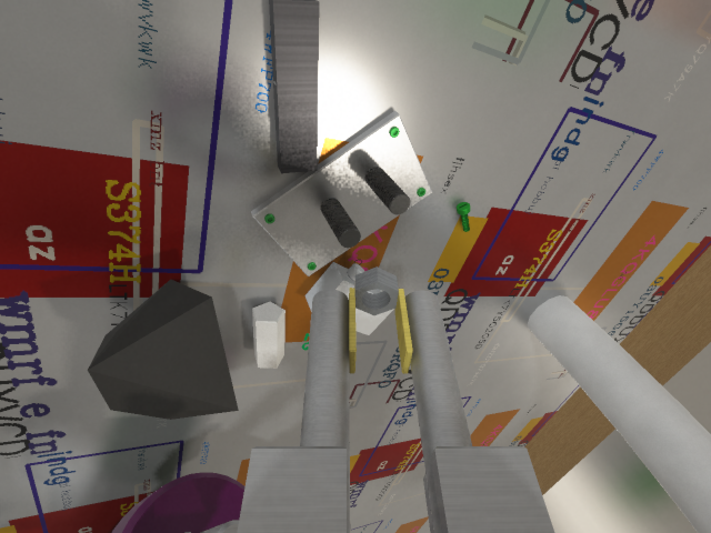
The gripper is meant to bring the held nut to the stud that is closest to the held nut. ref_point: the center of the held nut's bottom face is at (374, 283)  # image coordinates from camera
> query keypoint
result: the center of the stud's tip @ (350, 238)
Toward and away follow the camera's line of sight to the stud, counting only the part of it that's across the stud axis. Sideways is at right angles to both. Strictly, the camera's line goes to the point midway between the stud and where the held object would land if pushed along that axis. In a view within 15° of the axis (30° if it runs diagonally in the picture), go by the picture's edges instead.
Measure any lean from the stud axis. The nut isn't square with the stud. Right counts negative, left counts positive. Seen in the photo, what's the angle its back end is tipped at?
18.5°

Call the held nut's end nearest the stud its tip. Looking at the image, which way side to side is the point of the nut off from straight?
Right

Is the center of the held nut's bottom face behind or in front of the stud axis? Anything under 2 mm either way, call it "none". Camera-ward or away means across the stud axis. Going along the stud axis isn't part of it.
behind

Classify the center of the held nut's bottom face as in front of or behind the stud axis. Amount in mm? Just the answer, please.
behind, 6 mm
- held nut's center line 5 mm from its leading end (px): (375, 292)
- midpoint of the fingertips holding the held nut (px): (375, 299)
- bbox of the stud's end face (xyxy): [340, 229, 361, 248]
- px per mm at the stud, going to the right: 2.3
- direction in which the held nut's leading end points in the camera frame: [-0.01, -0.68, 0.73]
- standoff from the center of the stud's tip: 25 mm
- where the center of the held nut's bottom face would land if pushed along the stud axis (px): (353, 248)
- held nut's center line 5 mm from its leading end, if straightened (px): (379, 292)
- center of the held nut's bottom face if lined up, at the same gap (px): (372, 273)
